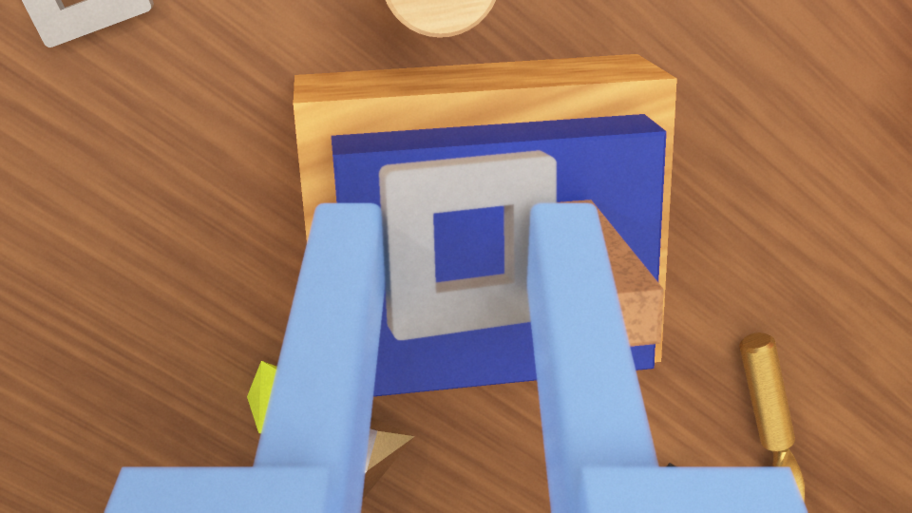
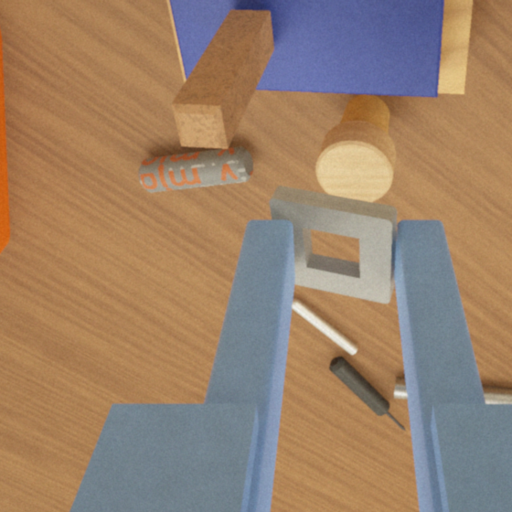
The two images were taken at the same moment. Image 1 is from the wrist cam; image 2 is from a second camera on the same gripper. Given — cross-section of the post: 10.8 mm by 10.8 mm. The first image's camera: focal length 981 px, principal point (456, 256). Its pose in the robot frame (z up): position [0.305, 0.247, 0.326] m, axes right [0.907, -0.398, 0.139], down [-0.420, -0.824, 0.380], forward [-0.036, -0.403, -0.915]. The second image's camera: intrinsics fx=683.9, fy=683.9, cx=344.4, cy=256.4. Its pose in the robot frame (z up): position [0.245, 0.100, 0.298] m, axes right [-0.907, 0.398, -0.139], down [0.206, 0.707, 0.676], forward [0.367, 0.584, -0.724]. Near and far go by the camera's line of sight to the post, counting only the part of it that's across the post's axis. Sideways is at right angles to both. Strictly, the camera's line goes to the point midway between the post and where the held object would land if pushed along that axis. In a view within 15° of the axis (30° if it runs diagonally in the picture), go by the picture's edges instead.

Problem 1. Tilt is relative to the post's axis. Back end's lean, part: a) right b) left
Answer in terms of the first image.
a

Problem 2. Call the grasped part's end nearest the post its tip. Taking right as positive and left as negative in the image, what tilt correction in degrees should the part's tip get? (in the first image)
10°
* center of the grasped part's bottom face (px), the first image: (465, 240)
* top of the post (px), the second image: (198, 130)
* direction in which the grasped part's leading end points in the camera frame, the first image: [-0.29, -0.30, 0.91]
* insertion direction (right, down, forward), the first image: [-0.14, -0.38, 0.91]

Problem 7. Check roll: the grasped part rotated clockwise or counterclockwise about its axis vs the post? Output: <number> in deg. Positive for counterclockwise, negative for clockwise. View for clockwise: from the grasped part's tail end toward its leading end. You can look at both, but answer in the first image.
-1

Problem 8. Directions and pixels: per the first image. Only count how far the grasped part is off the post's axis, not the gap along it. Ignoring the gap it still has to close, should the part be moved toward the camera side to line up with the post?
No

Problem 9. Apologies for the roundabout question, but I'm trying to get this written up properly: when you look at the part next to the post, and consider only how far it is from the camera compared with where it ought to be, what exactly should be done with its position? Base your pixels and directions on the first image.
Move it farther from the camera
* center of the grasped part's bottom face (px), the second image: (337, 239)

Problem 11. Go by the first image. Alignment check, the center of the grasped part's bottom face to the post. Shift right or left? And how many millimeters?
right, 17.6 mm

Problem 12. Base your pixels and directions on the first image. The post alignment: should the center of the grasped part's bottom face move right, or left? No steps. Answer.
right
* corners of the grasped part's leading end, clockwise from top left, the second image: (276, 183), (397, 205), (394, 289), (287, 267)
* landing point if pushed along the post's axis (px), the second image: (343, 216)
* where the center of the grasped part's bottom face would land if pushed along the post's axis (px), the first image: (458, 222)
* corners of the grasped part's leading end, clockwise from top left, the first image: (378, 165), (545, 149), (544, 308), (387, 330)
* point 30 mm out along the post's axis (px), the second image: (150, 217)
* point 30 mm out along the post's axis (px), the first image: (697, 411)
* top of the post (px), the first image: (635, 322)

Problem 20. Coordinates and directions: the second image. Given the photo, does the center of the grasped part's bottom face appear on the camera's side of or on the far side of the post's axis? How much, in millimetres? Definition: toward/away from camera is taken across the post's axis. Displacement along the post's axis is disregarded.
far side, 8.5 mm

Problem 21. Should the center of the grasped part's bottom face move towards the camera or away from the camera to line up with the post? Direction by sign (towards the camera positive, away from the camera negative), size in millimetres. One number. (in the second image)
8.5
